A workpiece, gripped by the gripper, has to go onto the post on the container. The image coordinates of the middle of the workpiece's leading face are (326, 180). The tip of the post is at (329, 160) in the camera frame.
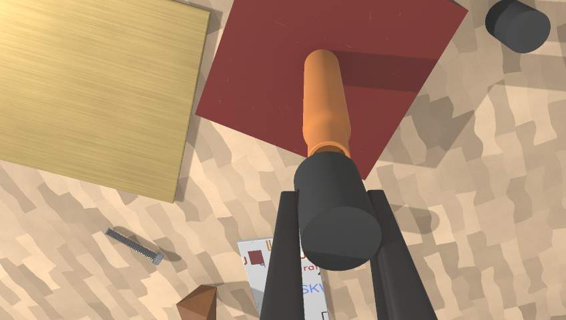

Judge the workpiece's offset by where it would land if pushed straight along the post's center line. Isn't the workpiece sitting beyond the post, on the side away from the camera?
Yes
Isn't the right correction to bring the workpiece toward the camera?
Yes
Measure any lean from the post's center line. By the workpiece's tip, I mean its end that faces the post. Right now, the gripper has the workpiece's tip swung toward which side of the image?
Left
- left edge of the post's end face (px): (307, 162)
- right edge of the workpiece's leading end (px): (359, 176)
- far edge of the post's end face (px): (330, 178)
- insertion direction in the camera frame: [0.05, -0.50, 0.86]
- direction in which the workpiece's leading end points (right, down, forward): [-0.04, -0.48, 0.88]
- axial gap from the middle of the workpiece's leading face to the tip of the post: 10.5 mm
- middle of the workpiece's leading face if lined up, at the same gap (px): (330, 177)
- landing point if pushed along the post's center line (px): (325, 163)
